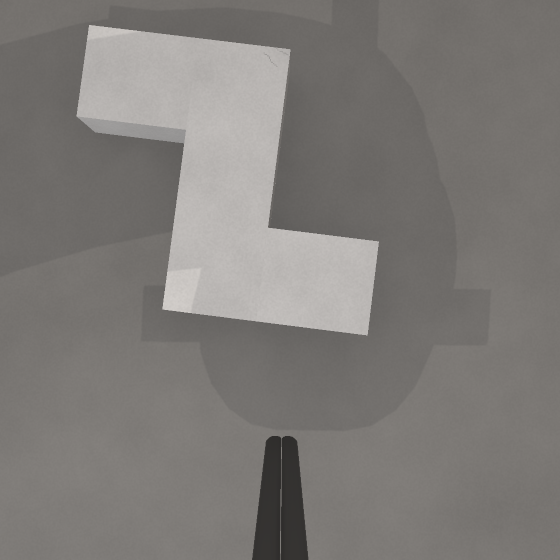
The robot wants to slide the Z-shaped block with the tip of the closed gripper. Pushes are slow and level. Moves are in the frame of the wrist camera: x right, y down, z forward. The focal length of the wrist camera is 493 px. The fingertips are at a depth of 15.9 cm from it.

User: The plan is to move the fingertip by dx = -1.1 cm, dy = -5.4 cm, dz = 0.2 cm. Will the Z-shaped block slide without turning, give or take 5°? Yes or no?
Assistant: Yes

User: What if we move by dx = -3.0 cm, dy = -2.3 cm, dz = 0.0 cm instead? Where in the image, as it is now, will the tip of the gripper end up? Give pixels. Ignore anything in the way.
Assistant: (188, 370)

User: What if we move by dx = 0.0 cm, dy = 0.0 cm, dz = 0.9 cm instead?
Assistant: (281, 431)

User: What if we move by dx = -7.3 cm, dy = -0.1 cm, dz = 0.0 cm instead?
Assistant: (54, 437)
